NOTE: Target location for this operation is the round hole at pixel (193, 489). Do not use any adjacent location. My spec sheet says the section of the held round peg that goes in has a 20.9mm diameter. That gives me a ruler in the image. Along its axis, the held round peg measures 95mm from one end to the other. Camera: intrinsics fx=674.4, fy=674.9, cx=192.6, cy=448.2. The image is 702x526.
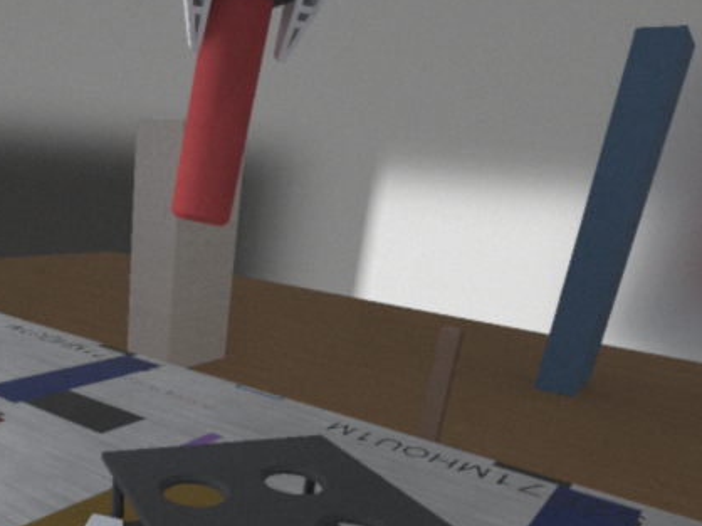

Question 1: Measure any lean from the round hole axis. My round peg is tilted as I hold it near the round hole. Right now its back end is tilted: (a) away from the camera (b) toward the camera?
a
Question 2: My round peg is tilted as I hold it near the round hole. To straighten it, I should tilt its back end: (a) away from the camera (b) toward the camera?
b
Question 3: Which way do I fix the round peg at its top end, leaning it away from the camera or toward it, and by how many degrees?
Toward the camera, 2°
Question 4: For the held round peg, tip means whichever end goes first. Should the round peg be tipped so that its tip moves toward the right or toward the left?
Its tip should move toward the right.
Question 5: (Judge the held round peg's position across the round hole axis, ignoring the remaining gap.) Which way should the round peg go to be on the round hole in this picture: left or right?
right
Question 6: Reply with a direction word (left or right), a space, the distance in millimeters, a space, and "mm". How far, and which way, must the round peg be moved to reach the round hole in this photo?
right 6 mm
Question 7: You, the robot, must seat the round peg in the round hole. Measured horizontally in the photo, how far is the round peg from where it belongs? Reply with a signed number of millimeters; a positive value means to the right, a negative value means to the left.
-6 mm
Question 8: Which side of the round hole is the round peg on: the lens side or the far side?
the far side
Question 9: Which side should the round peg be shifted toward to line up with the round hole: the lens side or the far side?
the lens side
